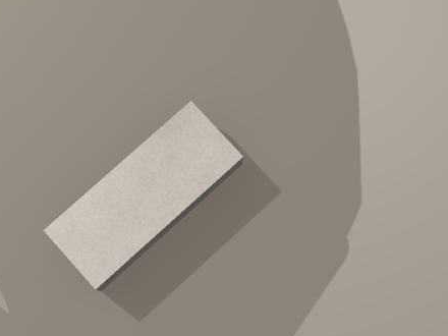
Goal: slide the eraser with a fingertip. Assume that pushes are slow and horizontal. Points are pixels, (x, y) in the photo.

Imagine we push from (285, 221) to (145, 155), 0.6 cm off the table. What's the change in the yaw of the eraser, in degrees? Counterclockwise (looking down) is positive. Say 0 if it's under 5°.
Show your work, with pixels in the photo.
In the photo, it goes mostly left.
The center of mass is at (145, 196).
The push's line passes above the center of mass.
Pushing left, above the center of mass, turns it counterclockwise.
Answer: 45
